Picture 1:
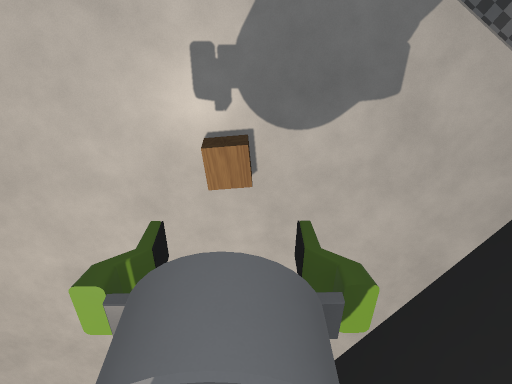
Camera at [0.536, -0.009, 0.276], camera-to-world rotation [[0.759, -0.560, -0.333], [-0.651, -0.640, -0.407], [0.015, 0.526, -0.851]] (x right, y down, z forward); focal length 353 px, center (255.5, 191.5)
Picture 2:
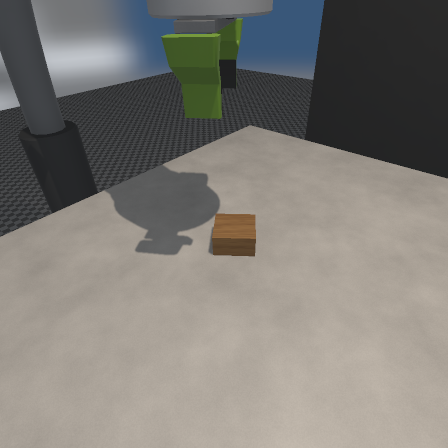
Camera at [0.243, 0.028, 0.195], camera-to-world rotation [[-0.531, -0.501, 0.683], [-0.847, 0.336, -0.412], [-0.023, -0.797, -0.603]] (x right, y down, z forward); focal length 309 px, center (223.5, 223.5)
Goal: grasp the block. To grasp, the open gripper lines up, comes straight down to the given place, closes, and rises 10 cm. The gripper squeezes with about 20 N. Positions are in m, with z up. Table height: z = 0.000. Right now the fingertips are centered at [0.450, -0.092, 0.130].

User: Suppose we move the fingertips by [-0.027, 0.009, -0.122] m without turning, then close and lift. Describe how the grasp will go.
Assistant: A finger hits the block on the way in.

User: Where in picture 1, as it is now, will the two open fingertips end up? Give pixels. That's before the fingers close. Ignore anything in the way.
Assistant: [166, 155] and [247, 155]

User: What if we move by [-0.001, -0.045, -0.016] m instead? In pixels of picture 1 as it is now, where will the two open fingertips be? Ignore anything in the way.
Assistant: [224, 265] and [334, 265]

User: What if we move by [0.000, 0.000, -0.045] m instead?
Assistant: [180, 193] and [287, 193]

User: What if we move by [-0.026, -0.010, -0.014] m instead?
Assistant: [153, 256] and [268, 255]

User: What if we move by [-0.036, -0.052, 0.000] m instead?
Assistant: [190, 317] and [300, 316]

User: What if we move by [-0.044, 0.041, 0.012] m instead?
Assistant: [37, 252] and [176, 251]

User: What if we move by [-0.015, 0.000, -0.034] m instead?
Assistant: [160, 217] and [270, 216]

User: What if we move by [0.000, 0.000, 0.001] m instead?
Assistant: [165, 240] and [296, 240]

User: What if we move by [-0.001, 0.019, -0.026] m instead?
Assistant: [149, 190] and [268, 190]
